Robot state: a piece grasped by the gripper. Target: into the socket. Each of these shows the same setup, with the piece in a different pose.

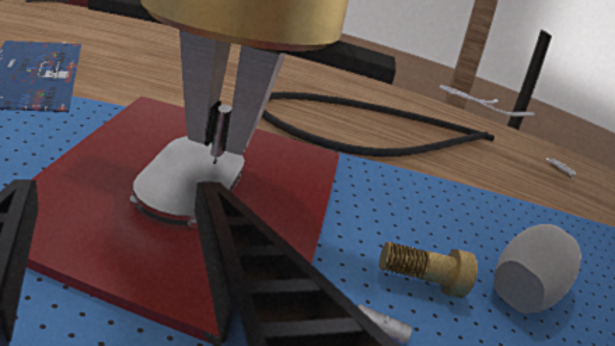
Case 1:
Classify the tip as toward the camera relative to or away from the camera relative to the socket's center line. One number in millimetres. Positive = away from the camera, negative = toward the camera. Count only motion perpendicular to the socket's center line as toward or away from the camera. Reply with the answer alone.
0.0

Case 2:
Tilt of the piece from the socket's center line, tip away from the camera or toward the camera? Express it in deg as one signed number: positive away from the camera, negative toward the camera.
0

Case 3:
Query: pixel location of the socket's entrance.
x=215, y=161

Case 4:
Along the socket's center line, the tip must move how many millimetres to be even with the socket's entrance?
0.1 mm

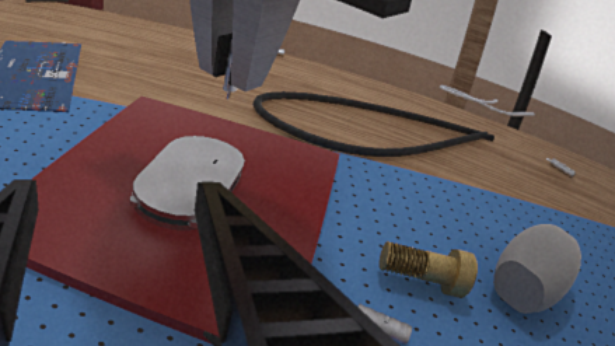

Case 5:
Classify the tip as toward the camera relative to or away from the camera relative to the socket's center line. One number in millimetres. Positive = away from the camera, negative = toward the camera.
1.8

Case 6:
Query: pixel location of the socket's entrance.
x=215, y=161

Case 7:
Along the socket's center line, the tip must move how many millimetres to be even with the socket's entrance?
29.9 mm

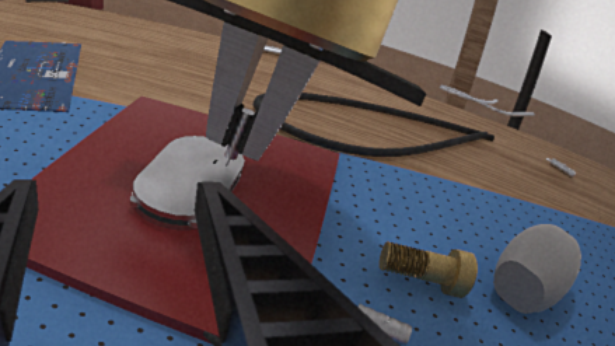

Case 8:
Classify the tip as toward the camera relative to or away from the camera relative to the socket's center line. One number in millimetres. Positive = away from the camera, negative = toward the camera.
-4.2

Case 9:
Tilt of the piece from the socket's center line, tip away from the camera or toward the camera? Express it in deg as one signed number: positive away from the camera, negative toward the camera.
-9

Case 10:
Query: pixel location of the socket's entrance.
x=215, y=161

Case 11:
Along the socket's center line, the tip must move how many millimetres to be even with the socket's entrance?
1.6 mm

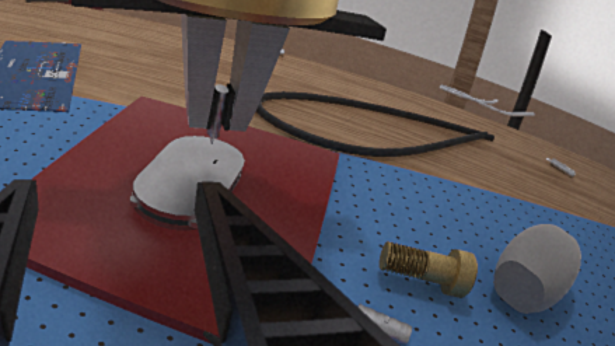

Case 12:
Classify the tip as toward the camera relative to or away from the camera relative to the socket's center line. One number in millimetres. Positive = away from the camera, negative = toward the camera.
2.2

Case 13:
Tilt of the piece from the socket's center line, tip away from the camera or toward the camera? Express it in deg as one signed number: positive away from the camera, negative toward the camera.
0

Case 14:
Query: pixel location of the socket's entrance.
x=215, y=161

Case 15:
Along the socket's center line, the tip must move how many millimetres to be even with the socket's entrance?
7.9 mm

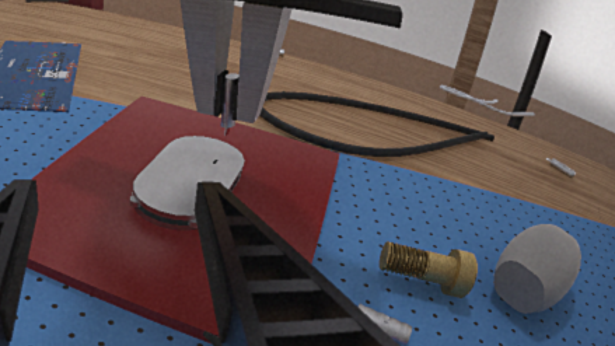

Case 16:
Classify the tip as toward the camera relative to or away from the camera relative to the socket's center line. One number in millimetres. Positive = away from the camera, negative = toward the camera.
-1.7

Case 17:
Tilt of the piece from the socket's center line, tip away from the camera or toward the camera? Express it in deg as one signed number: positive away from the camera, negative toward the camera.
-3

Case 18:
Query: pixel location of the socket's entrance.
x=215, y=161

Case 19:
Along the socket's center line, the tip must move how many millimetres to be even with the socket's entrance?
15.1 mm

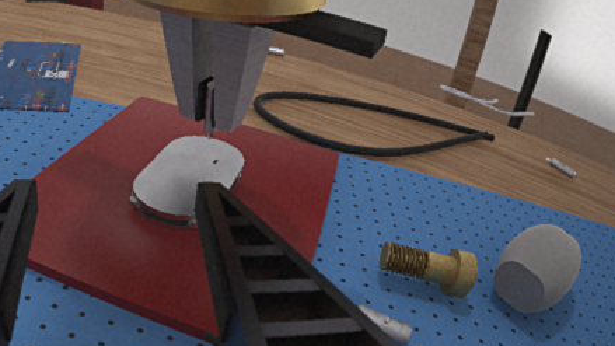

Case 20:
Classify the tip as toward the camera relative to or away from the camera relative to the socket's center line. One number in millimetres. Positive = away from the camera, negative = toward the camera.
1.0

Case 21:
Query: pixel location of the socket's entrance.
x=215, y=161

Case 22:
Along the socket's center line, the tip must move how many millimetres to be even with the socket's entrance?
10.6 mm
